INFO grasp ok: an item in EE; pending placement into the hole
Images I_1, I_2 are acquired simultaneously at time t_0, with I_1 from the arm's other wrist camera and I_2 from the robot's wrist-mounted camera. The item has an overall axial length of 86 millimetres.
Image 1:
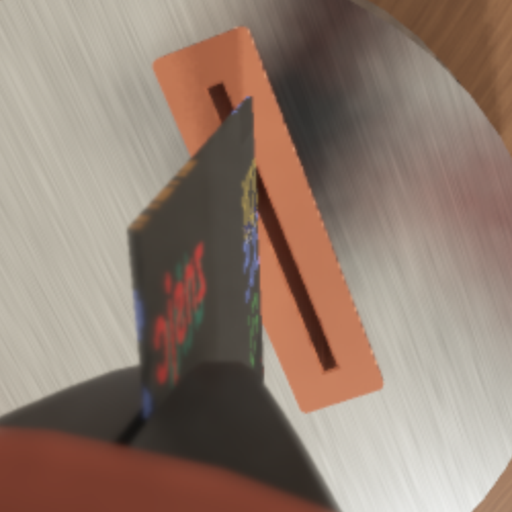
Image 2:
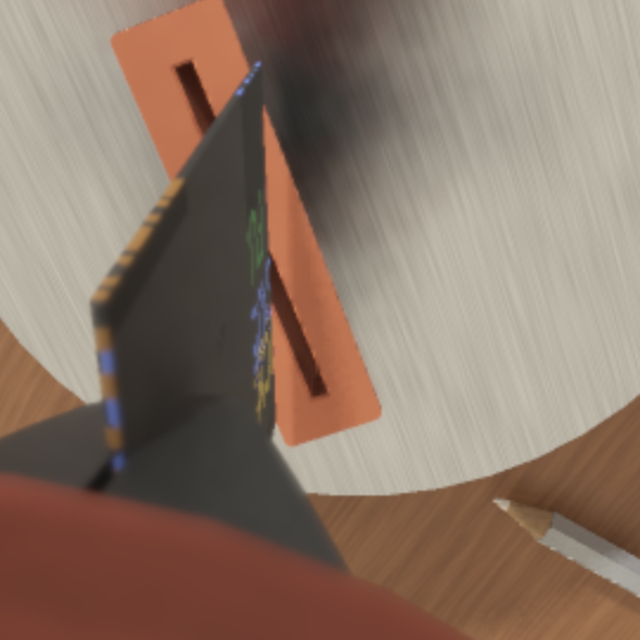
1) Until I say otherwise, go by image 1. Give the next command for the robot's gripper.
Swing the item's rear end 2 degrees to the far side, pivoting on its tip. Twist it 20 degrees counterclockwise, as seen from its rear end. Shift the item 2.1 mm right and 1.7 mm to the near side. Then push it straight in.
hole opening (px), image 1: (276, 237)
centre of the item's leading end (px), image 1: (256, 260)
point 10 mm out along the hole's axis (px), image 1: (271, 254)
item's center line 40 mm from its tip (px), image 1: (230, 348)
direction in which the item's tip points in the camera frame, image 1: [-0.02, -0.36, 0.93]
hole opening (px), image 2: (255, 241)
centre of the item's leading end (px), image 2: (266, 254)
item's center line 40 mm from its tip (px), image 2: (229, 375)
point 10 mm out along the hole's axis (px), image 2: (249, 261)
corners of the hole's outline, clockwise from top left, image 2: (173, 68), (191, 61), (328, 393), (312, 399)
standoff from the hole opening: 10.2 mm
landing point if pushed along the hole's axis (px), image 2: (272, 235)
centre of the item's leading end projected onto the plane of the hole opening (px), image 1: (262, 242)

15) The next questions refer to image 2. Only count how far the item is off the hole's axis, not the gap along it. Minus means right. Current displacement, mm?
-2.1 mm

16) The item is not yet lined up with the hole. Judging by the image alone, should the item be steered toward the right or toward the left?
Toward the left

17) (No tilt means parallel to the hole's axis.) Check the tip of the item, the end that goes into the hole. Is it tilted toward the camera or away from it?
Toward the camera

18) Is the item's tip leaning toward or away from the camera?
It's leaning toward the camera.
